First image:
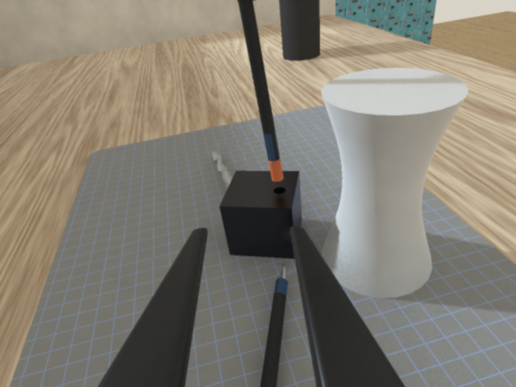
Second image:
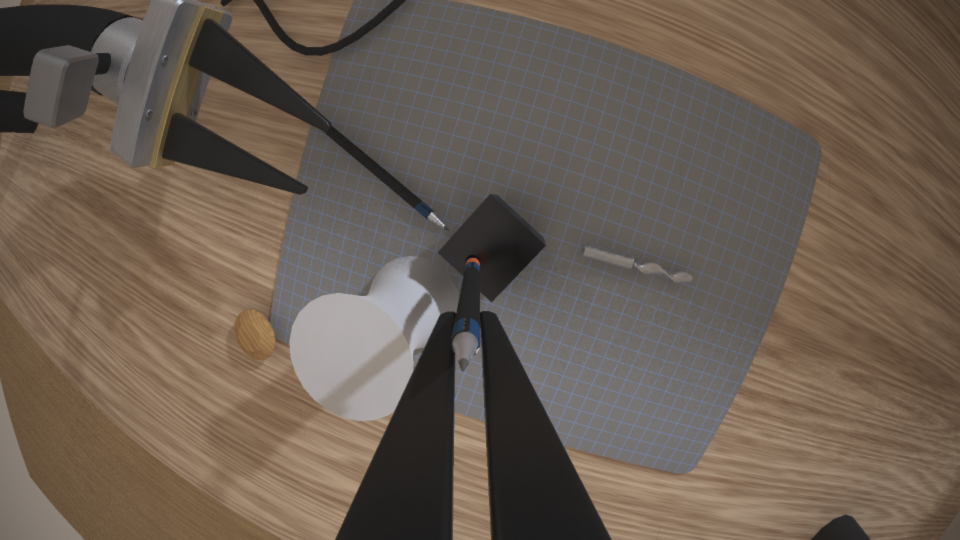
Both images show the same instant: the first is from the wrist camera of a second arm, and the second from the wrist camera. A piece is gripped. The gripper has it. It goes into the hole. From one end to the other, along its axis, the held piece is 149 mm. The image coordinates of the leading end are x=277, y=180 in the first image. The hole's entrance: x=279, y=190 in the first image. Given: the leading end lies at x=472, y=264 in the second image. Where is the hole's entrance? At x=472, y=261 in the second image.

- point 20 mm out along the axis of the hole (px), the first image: x=277, y=163
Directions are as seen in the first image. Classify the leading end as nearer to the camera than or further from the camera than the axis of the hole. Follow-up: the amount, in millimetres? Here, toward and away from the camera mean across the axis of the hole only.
further, 1.2 mm
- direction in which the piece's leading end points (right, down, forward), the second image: [0.00, -0.17, 0.99]
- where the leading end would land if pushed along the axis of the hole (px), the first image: x=278, y=189
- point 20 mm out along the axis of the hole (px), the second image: x=466, y=267
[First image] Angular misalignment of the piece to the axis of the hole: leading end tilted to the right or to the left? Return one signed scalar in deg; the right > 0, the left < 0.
4
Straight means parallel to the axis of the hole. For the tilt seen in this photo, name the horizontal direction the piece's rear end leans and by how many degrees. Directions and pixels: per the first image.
Left, 4°
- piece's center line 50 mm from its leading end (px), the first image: x=264, y=103
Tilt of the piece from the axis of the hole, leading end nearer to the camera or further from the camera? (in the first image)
nearer
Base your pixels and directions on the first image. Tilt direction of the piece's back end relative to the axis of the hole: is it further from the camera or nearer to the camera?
further
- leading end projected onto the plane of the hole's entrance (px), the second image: x=474, y=262
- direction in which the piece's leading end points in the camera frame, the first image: [0.18, 0.87, 0.45]
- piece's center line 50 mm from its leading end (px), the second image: x=471, y=281
